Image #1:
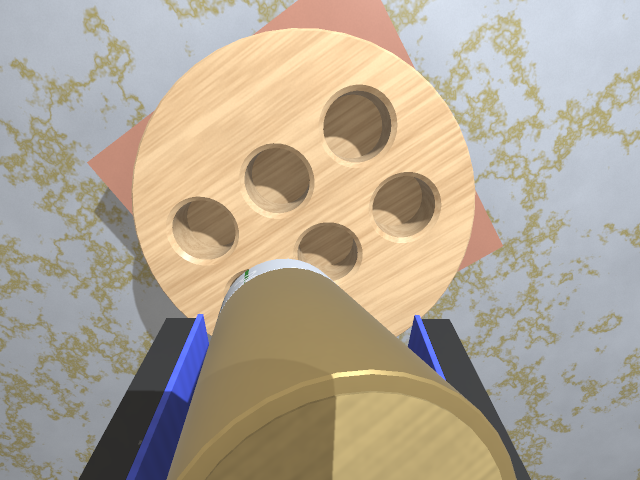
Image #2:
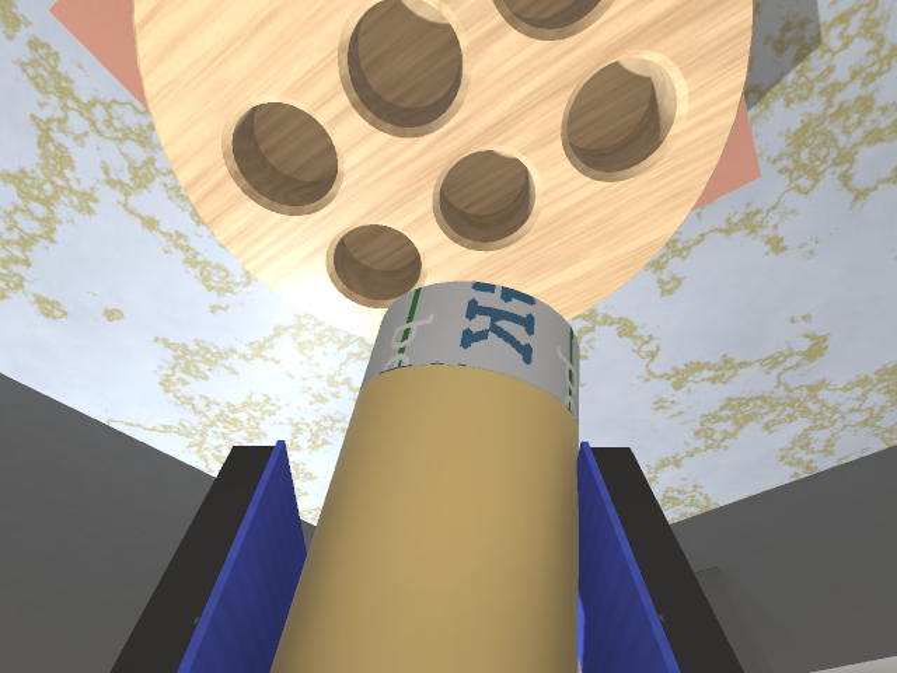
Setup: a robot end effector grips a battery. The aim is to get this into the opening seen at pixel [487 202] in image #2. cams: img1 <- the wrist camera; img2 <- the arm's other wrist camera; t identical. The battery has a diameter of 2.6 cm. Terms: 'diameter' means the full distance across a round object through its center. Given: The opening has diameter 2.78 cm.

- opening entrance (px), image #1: (276, 182)
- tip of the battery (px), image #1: (283, 319)
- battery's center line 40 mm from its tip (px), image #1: (321, 455)
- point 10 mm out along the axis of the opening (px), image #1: (274, 186)
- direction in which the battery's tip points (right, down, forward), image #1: [-0.20, -0.09, 0.98]
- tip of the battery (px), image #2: (477, 347)
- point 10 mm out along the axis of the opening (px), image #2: (490, 218)
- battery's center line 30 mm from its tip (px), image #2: (436, 602)
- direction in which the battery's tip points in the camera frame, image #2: [0.16, -0.80, 0.58]
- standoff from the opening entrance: 80.0 mm
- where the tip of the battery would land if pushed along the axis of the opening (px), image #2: (458, 145)
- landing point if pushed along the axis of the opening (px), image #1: (298, 218)
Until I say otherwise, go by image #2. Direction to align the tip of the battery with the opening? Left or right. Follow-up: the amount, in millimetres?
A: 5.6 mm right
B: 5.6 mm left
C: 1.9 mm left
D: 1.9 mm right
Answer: A
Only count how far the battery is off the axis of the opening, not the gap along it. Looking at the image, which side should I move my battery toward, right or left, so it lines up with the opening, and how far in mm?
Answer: Right, 5.6 mm
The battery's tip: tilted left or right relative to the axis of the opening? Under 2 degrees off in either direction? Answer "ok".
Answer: right
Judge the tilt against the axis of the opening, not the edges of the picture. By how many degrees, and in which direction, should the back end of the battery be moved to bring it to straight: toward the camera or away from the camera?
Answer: 11.8°, toward the camera
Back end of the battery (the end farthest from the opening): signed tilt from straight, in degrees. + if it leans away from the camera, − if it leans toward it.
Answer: 11.8°
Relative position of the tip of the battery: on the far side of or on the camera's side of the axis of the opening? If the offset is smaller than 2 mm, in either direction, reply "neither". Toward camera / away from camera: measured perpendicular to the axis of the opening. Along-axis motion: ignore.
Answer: camera's side
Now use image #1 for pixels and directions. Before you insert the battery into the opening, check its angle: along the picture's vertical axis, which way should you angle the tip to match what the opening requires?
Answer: Up
